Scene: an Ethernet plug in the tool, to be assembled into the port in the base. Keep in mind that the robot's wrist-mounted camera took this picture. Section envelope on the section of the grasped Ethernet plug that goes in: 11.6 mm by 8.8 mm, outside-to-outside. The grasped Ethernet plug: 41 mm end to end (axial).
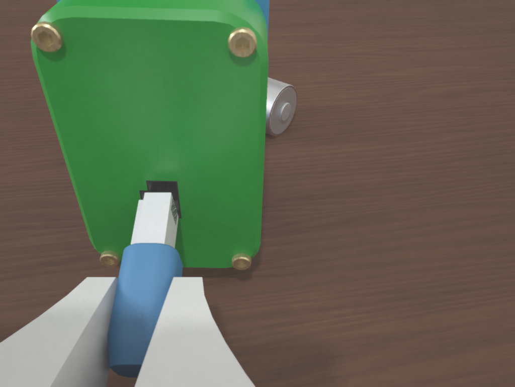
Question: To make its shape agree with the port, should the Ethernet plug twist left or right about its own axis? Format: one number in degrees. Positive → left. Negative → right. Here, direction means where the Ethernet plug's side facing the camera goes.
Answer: -2
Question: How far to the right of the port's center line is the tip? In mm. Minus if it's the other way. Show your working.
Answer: Tip at (162, 204), port at (164, 200)
Gap along the axis ≈ 2.7 mm
Pushed straight in, it lands at (164, 197)
Its miss has a component of 0.8 px left
Scale that way ≈ 3.86 px/mm
Offset = 0.8 / 3.86 = 0.2 mm
Final answer: -0.2
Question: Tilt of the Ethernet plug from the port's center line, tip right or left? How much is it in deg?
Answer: 5° left
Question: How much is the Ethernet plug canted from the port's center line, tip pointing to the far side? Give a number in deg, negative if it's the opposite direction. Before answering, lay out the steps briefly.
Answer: If it were straight, the Ethernet plug would be seen about 43° from end-on
It's seen about 58° from end-on
Its rear end leans 58 - 43 = 15° to the far side, so its tip points to the near side
Final answer: -15
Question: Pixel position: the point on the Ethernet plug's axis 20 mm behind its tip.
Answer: (151, 276)
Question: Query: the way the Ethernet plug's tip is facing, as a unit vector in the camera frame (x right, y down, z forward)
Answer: [0.00, -0.83, 0.56]
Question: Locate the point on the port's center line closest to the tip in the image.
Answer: (162, 206)
